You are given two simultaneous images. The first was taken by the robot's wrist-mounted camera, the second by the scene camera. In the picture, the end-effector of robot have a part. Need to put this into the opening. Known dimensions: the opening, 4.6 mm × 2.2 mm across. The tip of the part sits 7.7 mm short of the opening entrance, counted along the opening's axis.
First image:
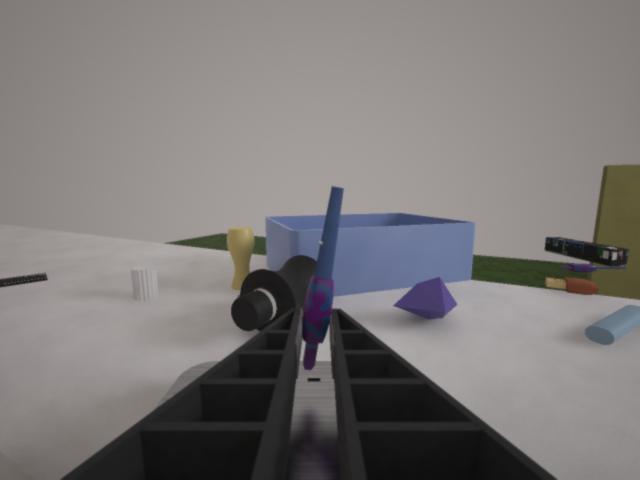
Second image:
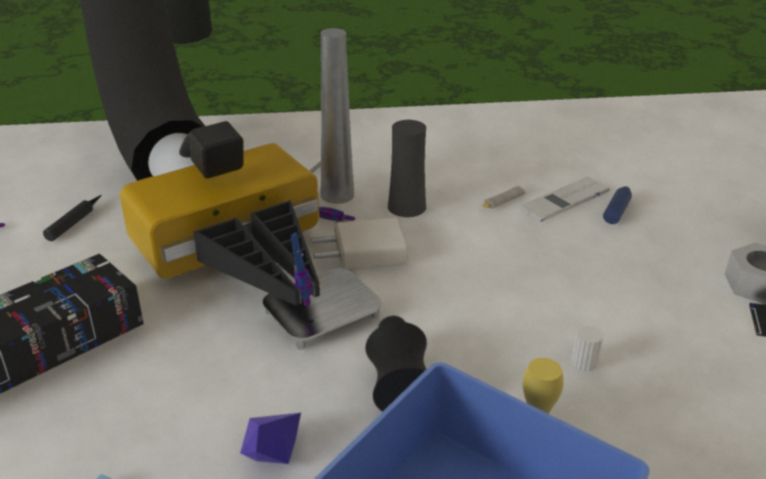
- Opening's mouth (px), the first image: (313, 379)
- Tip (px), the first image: (307, 369)
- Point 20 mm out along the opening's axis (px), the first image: (313, 327)
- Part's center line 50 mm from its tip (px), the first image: (332, 221)
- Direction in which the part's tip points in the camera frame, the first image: [-0.16, 0.99, 0.06]
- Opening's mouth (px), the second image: (310, 321)
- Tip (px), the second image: (307, 305)
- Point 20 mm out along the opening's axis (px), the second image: (309, 296)
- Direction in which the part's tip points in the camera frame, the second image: [0.07, 0.72, 0.69]
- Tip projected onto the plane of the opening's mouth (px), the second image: (308, 315)
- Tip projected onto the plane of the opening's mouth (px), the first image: (307, 390)
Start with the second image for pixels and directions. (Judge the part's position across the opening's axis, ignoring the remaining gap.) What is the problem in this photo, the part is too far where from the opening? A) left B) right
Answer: A
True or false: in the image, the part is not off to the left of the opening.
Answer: False
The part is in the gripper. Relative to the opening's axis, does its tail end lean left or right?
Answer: Left
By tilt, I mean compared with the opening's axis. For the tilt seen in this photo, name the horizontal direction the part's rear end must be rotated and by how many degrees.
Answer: Right, 5°
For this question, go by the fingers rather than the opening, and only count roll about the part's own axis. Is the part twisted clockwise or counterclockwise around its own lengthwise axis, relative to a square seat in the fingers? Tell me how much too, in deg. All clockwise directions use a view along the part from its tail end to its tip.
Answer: Hard to tell from this view: probably between 6° counterclockwise and 35° counterclockwise. A closer look or another angle would help.
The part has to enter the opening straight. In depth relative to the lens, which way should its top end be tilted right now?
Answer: Away from the lens
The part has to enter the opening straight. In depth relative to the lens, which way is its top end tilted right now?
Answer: Toward the lens
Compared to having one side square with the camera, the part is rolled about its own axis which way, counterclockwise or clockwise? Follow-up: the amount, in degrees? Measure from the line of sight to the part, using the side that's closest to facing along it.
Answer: Can't tell exactly from this view: somewhere between 4° counterclockwise and 60° counterclockwise. A closer look or another angle would help.
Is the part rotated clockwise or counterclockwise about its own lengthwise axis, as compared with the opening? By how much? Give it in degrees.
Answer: Hard to tell from this view: probably between 6° counterclockwise and 35° counterclockwise. I'd look again from closer, or from another side.
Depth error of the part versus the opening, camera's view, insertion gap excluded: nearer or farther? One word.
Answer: farther
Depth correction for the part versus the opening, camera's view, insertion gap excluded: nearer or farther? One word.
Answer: nearer
